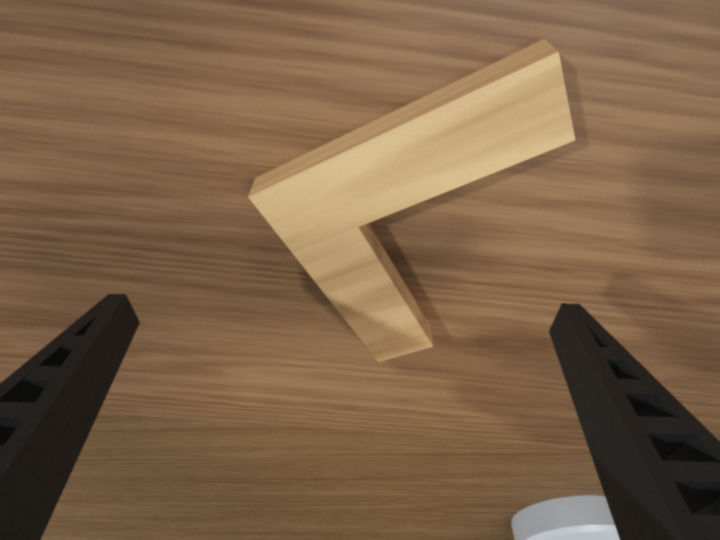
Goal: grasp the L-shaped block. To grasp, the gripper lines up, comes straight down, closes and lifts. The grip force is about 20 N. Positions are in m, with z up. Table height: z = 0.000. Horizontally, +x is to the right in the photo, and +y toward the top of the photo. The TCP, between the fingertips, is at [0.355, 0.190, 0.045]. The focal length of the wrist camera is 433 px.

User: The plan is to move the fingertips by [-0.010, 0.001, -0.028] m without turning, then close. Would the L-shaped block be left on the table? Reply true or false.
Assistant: true
